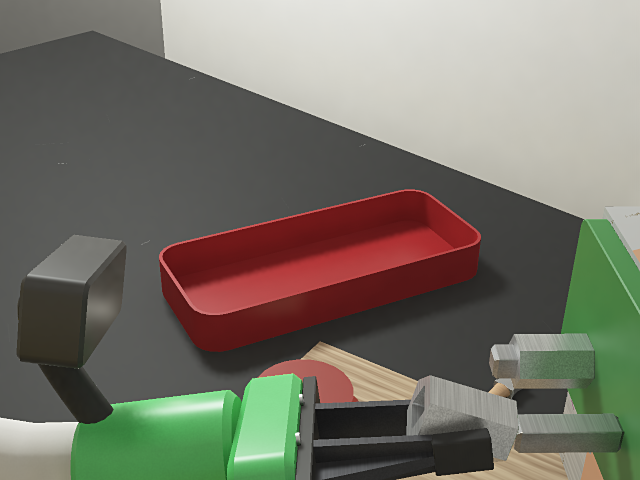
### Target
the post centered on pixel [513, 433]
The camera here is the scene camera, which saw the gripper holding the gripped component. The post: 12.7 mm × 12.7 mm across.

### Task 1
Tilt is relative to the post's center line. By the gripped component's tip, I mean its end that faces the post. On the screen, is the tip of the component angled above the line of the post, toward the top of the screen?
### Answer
No
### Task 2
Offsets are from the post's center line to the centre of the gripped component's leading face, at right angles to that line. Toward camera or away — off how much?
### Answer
47.7 mm toward the camera.
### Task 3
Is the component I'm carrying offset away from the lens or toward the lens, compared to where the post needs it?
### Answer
It's offset toward the lens.
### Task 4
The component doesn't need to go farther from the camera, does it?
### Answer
Yes, it does.
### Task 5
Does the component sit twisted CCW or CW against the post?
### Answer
It sits twisted 11° CW.
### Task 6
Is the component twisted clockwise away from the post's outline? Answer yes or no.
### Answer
Yes
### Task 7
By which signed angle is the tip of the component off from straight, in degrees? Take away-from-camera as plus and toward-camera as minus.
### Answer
+10°
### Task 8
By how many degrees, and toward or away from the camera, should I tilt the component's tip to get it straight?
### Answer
10 degrees, toward the camera.
